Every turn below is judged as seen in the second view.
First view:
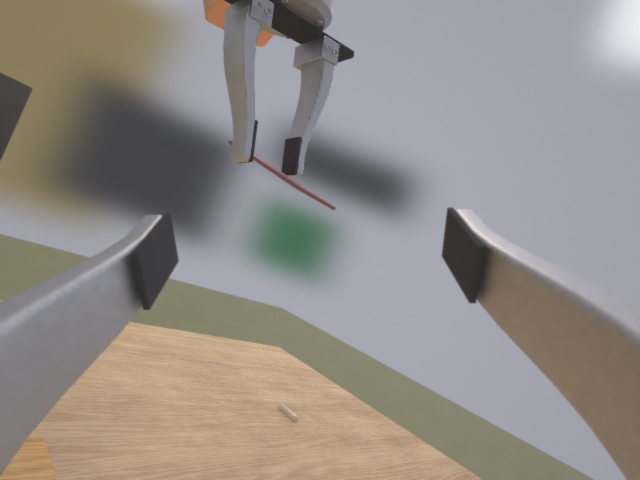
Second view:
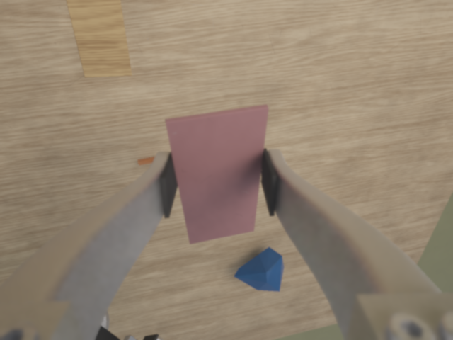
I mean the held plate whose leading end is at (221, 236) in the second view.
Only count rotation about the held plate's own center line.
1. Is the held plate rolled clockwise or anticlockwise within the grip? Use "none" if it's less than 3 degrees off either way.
Anticlockwise
